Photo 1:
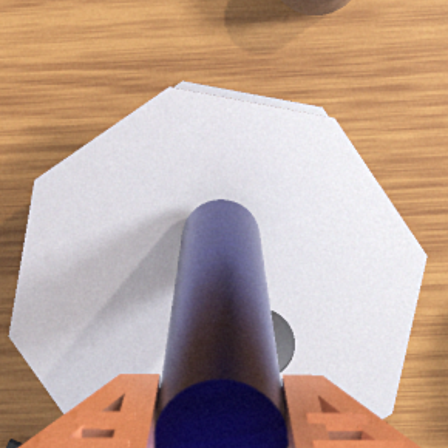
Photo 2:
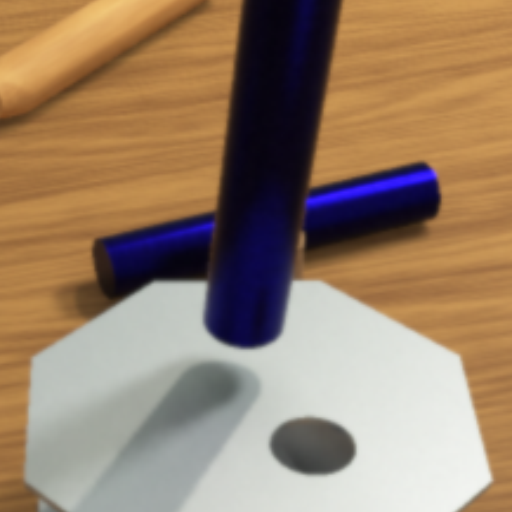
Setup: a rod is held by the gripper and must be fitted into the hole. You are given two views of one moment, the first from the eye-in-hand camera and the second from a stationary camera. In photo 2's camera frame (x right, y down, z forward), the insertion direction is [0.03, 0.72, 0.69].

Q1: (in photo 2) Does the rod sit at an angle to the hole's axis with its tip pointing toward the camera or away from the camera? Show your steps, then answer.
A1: Tip at (243, 320)
50 mm back along its center line: (282, 64)
If it were straight, that would be at (263, 50)
The difference has a component of 11.8 px toward the camera
At about 3.44 px/mm, that's 11.8 / 3.44 = 3.4 mm
Its tail end leans asin(3.4 / 50) = 4° that way, so its tip points away from the camera
Answer: Away
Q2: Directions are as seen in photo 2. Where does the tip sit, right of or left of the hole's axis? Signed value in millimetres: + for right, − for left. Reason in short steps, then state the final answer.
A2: Tip at (243, 320), hole at (312, 445)
Gap along the axis ≈ 9.8 mm
Pushed straight in, it lands at (240, 364)
Its miss has a component of 80.2 px left
Scale that way ≈ 6.0 px/mm
Offset = 80.2 / 6.0 = 13.4 mm
Answer: -13.4
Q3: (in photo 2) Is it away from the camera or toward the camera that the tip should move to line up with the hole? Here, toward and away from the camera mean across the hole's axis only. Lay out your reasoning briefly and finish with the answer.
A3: Photo 2: tip at (243, 320), hole at (312, 445)
Photo 1: tip at (221, 237), hole at (257, 343)
Let g be the gap along the axis, d the offset away from photo 2's camera, and s the offset to the right in photo 2
s ≈ -13.4 mm
In photo 2 it looks 19.6 mm out along the axis: 0.73 g + 0.68 d + 0.03 s = 19.6
In photo 1 it looks -18.6 mm out along the axis: 0.28 g - 0.91 d + 0.32 s = -18.6
Solving: g = 9.9 mm, d = 18.8 mm
Answer: Toward
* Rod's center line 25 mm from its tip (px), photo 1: (221, 279)
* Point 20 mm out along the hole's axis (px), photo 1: (257, 376)
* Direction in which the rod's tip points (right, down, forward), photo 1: [0.03, -0.21, 0.98]
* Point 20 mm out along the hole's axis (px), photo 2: (324, 351)
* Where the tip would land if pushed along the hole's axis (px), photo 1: (222, 228)
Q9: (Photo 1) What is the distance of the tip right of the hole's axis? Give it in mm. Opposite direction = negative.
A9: -6.7
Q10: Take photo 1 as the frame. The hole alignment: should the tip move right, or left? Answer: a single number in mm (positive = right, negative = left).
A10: 6.7
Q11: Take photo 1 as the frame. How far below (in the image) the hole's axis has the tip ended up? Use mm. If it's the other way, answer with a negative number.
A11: -22.1
